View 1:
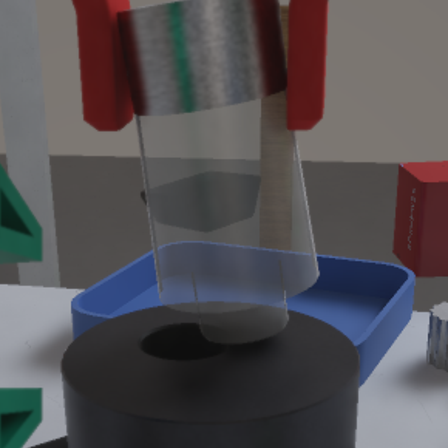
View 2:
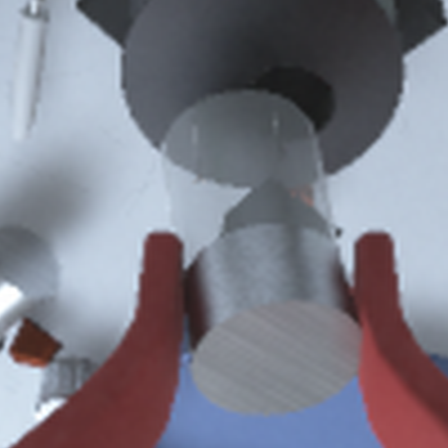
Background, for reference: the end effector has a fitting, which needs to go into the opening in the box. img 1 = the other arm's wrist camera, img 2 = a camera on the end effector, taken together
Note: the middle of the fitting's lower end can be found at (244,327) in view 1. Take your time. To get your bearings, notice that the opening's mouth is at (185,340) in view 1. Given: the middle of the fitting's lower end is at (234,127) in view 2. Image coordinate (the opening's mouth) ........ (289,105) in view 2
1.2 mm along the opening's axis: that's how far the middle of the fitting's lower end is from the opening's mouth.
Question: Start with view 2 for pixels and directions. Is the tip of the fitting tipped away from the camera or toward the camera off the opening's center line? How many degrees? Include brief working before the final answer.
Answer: If it were straight, the fitting would be seen about 37° from end-on
It's seen about 38° from end-on
Its tail end leans 38 - 37 = 1° away from the camera, so its tip points toward the camera
Answer: Toward, 1 degree
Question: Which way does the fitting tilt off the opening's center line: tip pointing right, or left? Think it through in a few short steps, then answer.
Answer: Tip at (234,127)
50 mm back along its center line: (273,332)
If it were straight, that would be at (225,331)
The difference has a component of 48.2 px right
At about 6.81 px/mm, that's 48.2 / 6.81 = 7.1 mm
Its tail end leans asin(7.1 / 50) = 8° that way, so its tip points left
Answer: Left
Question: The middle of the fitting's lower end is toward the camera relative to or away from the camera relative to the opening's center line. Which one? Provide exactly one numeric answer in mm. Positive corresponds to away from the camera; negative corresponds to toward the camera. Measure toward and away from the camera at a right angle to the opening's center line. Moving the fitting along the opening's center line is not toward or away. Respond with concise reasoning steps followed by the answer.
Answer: View 2: tip at (234,127), opening at (289,105)
View 1: tip at (244,327), opening at (185,340)
Let g be the gap along the axis, d the offset away from view 2's camera, and s the offset to the right in view 2
s ≈ -10.0 mm
In view 2 it looks 3.7 mm out along the axis: 0.58 g + 0.82 d + 0.04 s = 3.7
In view 1 it looks 2.0 mm out along the axis: 0.92 g + 0.38 d + 0.07 s = 2.0
Solving: g = 1.2 mm, d = 4.1 mm
Answer: +4.1
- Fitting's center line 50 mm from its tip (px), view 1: (201,34)
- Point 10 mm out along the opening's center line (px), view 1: (184,287)
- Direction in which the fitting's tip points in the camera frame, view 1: [0.17, 0.91, 0.37]
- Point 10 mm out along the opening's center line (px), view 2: (290,138)
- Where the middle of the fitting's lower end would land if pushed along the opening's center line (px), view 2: (234,123)
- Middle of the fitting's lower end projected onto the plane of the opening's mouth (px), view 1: (244,334)
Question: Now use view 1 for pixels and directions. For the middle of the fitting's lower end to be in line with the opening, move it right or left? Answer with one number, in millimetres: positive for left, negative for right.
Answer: +10.5
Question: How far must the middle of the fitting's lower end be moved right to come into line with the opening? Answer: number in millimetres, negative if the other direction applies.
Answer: -10.5
